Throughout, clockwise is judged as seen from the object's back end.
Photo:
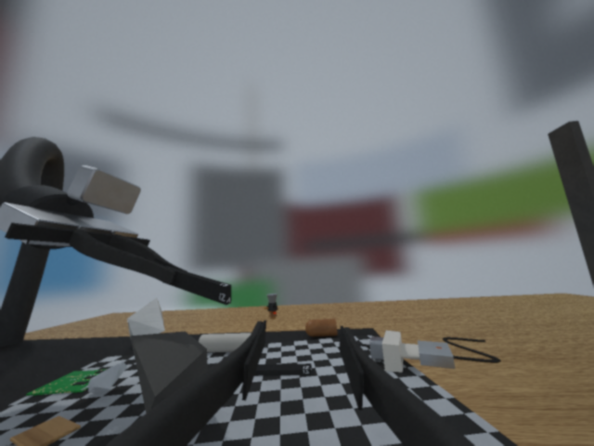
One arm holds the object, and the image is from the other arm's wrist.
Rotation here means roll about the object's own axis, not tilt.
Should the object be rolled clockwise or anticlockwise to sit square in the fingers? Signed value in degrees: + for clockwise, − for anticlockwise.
-15.5

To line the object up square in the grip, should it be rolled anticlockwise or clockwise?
anticlockwise
